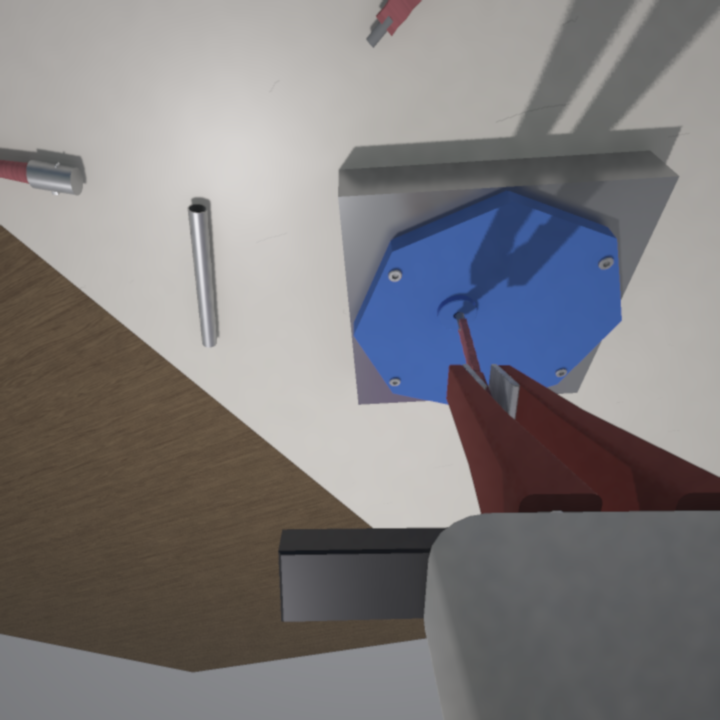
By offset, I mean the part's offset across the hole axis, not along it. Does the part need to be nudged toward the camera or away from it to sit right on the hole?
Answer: Away from it

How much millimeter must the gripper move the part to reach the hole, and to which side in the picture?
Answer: 0.9 mm to the left

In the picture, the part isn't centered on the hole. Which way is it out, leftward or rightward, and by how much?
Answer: Rightward, 0.9 mm
